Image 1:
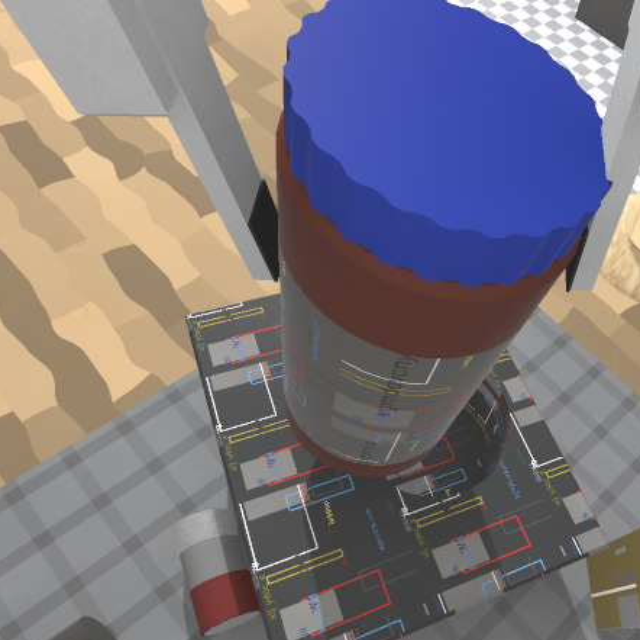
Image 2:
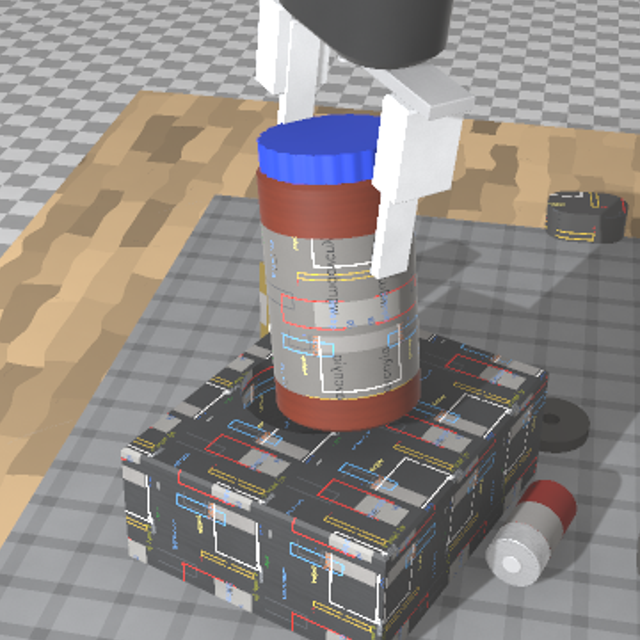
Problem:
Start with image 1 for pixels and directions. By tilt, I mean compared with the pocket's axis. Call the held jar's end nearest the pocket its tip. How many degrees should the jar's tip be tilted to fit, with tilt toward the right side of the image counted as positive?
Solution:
9.1°

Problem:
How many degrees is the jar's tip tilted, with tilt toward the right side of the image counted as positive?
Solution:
-9.1°

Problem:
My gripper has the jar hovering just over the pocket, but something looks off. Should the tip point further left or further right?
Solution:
Further right.

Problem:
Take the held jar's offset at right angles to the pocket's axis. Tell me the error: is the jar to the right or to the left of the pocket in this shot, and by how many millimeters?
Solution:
To the left, 27 millimeters
